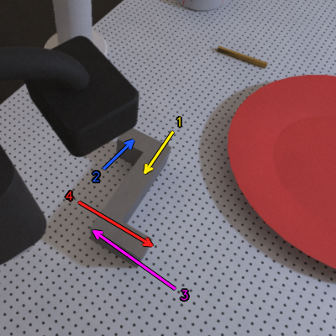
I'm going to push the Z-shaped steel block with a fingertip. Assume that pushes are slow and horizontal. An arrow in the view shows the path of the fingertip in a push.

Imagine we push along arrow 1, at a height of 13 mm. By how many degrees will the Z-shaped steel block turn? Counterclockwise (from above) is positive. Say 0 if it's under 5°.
0
